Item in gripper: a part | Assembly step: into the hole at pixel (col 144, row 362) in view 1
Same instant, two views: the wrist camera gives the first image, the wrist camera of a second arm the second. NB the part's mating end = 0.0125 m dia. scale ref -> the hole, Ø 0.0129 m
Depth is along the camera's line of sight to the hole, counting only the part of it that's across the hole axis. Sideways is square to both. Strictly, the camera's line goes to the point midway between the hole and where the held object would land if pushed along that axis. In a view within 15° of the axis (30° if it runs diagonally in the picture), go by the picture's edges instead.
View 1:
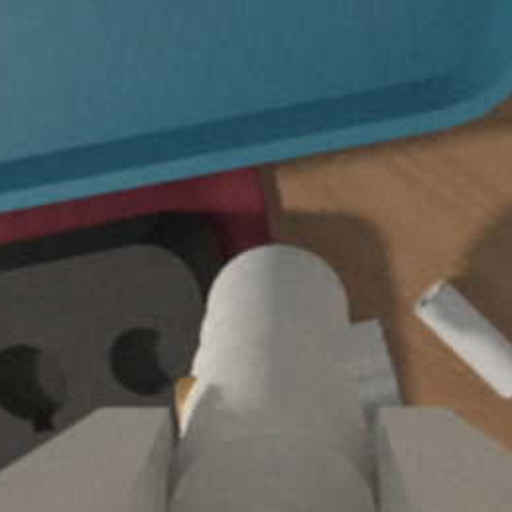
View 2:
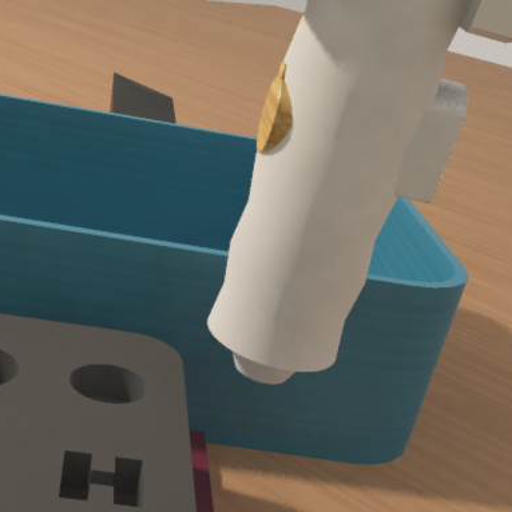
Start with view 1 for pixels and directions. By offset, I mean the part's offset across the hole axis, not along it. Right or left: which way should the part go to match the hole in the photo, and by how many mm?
Left, 17.0 mm

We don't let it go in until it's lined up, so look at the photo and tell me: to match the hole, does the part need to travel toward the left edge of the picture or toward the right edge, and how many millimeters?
Toward the left edge, 17.0 mm

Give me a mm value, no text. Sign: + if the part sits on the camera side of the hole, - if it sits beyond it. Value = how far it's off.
20.7

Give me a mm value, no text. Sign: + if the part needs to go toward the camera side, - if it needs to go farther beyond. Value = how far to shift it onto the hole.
-20.7

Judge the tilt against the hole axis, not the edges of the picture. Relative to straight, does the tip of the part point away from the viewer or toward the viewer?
away

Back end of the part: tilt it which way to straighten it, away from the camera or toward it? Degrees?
Away from the camera, 2°

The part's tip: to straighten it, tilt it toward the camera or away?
Toward, by 2°.

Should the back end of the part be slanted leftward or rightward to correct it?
It should be slanted leftward.

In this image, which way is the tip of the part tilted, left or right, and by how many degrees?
Left, 3 degrees
